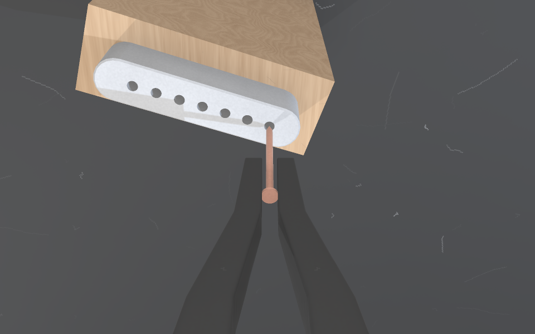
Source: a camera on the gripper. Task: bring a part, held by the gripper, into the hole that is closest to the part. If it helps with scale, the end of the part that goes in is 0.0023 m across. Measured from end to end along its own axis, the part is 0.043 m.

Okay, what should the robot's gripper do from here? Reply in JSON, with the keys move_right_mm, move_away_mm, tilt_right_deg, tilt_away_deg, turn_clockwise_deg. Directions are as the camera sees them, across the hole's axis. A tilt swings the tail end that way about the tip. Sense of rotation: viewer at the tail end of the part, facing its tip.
{"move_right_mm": 0.0, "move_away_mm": 0.0, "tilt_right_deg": 0, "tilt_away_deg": 0, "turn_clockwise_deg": 0}
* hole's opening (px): (269, 126)
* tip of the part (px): (269, 126)
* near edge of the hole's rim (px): (269, 121)
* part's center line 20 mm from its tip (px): (269, 155)
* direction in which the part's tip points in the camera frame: [0.00, -0.53, 0.85]
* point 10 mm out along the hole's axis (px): (269, 140)
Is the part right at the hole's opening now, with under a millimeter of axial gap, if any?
yes
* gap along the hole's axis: 0.2 mm
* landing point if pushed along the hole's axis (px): (269, 126)
